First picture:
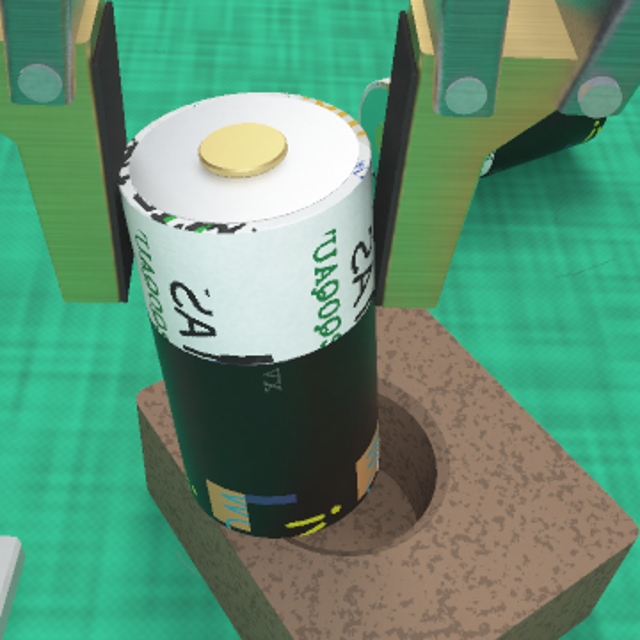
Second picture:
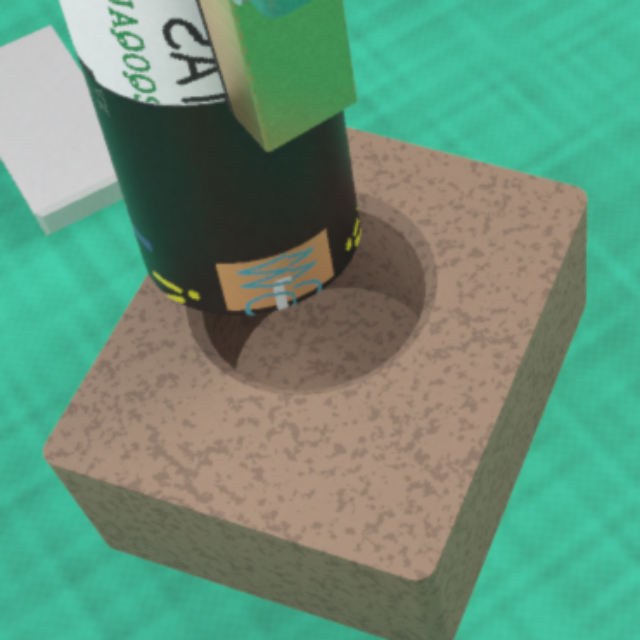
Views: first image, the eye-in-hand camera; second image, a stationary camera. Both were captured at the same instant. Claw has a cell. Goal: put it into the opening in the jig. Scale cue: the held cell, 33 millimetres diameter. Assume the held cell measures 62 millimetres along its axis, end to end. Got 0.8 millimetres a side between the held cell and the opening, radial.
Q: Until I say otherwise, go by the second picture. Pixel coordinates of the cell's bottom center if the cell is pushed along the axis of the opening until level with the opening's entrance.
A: (258, 253)

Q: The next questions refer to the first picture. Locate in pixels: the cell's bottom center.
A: (282, 457)

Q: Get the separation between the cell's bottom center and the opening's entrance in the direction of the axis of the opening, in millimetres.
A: 4.1

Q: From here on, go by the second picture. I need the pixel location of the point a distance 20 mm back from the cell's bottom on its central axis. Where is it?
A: (229, 137)

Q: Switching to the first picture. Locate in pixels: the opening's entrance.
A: (341, 455)

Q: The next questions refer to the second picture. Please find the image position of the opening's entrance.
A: (312, 286)

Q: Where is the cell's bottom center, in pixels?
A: (252, 238)

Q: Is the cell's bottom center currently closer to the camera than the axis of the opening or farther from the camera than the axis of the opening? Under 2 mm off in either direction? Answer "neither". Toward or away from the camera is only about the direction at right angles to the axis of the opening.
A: farther

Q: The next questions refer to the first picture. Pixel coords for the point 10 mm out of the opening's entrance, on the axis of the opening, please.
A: (346, 422)

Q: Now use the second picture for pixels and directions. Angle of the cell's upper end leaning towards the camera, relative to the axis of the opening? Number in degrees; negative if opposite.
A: -8

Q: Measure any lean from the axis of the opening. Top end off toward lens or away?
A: away

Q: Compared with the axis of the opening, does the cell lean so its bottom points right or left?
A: left

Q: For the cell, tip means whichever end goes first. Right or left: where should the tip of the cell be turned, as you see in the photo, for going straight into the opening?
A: right

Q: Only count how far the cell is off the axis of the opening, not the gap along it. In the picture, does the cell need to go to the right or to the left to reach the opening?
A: It needs to go to the right.

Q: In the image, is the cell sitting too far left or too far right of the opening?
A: Left

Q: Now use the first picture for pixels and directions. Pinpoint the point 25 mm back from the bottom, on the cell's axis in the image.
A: (269, 352)

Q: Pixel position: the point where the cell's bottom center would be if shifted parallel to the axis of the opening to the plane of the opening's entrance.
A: (281, 470)

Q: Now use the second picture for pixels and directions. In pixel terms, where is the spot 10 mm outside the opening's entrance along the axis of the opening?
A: (300, 248)

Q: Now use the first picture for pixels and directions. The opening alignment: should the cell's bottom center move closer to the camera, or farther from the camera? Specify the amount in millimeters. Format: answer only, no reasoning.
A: 4.4 mm farther

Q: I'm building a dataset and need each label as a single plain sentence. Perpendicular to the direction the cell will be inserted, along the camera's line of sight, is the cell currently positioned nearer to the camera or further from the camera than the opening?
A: It is positioned nearer to the camera.

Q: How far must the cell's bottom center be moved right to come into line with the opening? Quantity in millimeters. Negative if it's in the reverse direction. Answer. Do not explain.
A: 10.1

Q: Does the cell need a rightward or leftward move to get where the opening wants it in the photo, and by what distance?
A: Rightward, 10.1 mm
